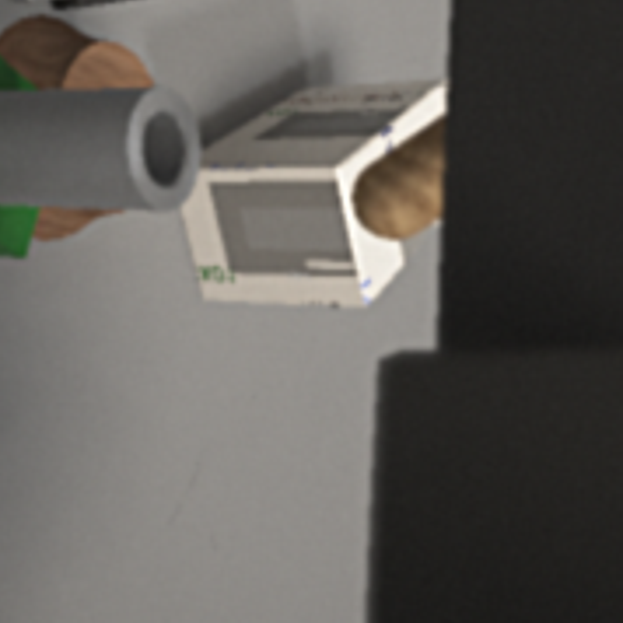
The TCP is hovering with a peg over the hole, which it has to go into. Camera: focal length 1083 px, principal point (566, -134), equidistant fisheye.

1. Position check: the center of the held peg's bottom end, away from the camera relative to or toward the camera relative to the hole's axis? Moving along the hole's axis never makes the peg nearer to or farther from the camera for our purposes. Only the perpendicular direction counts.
Toward
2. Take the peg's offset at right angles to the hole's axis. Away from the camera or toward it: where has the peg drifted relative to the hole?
Toward it
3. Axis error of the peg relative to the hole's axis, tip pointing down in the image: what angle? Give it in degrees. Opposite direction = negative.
29
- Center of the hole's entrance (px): (166, 148)
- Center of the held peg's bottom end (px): (361, 219)
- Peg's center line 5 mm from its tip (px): (400, 193)
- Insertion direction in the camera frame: [-0.96, 0.13, 0.23]
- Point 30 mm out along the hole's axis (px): (406, 142)
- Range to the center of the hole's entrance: 12.7 cm
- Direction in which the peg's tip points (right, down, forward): [-0.80, 0.59, 0.12]
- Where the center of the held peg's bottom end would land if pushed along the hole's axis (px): (137, 216)
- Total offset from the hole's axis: 9 mm
